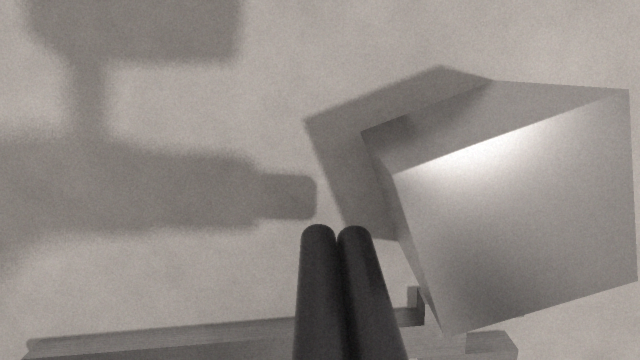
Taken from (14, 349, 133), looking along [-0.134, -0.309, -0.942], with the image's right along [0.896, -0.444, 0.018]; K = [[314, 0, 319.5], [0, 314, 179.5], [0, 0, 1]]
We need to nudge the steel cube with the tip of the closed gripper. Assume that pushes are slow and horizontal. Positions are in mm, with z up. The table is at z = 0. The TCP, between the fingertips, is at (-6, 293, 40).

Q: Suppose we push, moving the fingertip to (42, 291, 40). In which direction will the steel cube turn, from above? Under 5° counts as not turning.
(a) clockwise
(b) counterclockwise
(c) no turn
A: a

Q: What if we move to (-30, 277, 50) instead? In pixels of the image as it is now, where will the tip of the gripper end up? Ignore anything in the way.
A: (291, 331)

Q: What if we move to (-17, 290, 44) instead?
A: (309, 275)

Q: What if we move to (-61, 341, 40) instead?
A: (114, 201)
